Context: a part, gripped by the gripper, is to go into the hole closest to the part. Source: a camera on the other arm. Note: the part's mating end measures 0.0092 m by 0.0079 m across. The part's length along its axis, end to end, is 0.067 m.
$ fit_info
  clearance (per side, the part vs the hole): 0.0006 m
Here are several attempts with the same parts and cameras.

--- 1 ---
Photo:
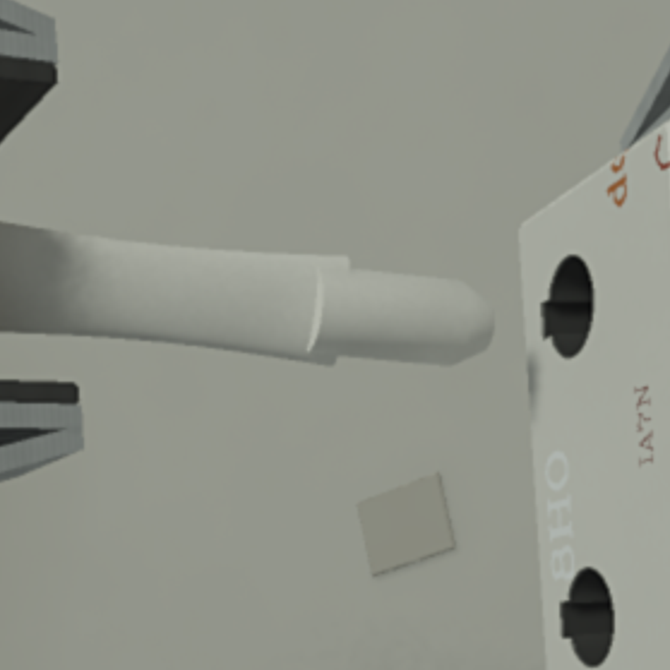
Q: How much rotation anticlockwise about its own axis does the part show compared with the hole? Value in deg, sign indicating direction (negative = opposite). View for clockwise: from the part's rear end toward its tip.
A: -20
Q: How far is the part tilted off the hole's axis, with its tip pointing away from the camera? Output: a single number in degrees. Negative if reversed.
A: 1
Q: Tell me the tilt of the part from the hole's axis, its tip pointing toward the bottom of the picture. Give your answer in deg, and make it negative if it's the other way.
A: 6
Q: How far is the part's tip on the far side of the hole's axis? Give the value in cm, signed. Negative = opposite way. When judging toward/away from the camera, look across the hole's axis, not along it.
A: 0.3

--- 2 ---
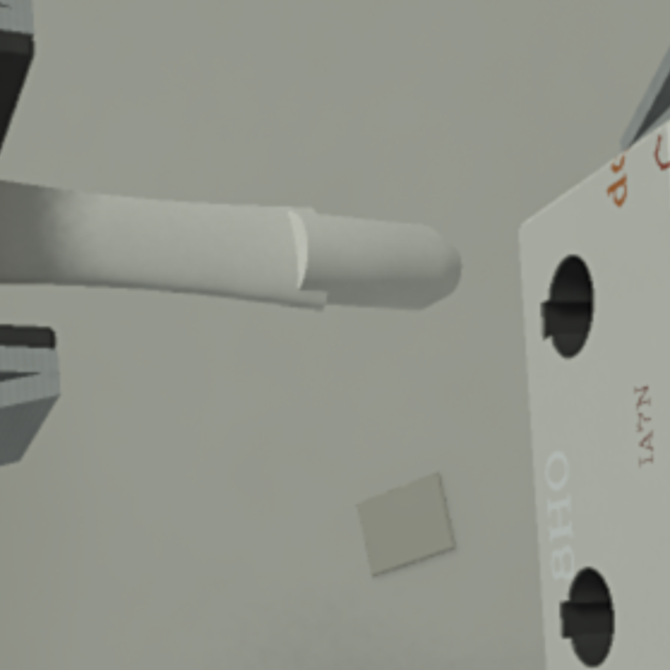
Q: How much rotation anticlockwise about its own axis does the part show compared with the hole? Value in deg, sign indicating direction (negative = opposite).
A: 10
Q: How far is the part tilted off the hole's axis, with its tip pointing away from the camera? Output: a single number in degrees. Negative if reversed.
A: 11
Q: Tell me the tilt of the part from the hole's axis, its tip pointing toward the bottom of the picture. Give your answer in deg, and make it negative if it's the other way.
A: 4
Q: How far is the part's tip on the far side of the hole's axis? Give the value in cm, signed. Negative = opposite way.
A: 0.8
